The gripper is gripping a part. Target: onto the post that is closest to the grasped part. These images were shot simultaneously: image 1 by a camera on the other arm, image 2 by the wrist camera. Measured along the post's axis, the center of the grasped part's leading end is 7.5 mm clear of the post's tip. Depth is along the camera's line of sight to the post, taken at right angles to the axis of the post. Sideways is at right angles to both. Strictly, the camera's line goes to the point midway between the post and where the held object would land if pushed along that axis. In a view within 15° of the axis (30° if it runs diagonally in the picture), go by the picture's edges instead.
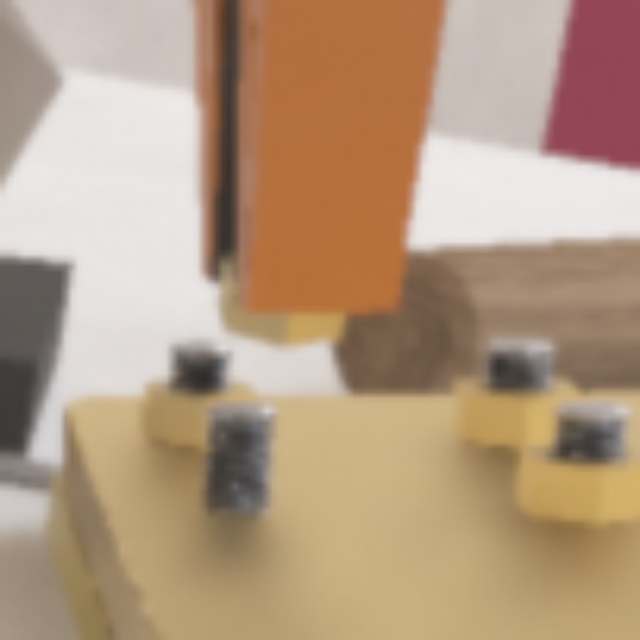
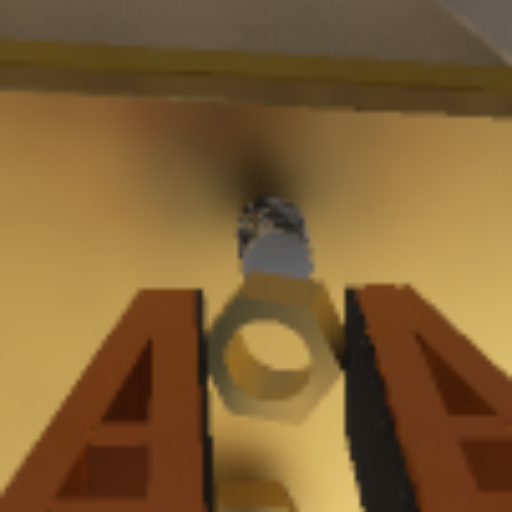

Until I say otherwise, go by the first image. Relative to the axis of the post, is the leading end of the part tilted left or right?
Left
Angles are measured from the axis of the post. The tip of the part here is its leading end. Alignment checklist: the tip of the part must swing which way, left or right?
right
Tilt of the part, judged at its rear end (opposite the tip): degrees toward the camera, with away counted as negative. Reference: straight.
15°
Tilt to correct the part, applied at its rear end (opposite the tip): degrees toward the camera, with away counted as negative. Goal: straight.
-15°
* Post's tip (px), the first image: (241, 407)
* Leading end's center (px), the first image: (277, 323)
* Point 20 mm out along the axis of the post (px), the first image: (252, 183)
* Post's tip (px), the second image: (277, 265)
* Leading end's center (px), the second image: (282, 332)
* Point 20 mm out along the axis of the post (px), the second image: (294, 364)
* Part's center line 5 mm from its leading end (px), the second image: (268, 360)
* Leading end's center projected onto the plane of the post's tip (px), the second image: (276, 296)
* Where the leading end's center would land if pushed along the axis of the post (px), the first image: (272, 407)
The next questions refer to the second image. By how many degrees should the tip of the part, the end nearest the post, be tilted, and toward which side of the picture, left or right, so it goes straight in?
16° to the left
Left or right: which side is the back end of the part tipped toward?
Left
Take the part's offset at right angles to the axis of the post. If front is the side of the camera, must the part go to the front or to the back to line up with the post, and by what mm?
To the front, 2.6 mm.
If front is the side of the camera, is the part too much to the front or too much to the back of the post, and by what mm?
Too much to the back, 2.6 mm.
